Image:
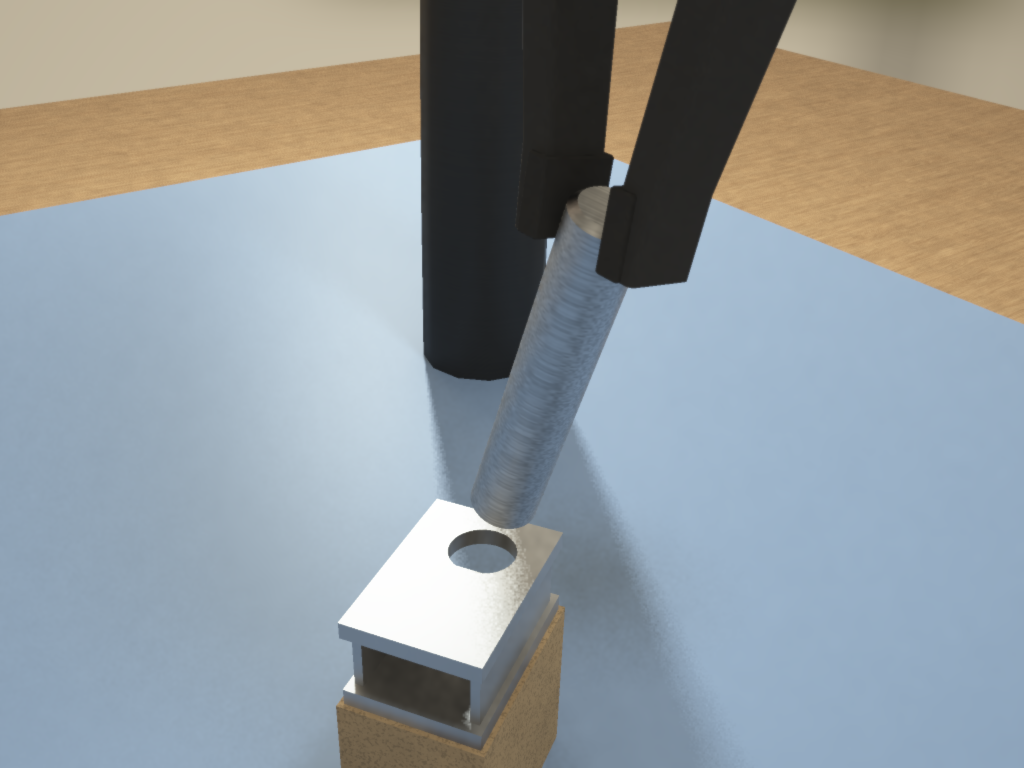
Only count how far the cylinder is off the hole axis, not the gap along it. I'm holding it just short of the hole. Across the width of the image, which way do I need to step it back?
To the left.
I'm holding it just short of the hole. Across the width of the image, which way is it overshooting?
To the right.
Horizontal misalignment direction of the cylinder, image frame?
right
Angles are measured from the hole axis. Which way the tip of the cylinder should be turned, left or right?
It should be turned to the right.
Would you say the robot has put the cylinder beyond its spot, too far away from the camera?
No
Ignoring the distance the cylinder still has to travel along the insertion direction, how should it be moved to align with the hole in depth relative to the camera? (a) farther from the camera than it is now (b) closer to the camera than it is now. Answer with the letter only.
a
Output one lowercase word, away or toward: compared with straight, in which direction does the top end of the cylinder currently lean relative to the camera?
toward
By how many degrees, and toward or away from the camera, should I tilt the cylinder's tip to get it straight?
16 degrees, toward the camera.
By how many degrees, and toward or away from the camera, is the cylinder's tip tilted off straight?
16 degrees, away from the camera.
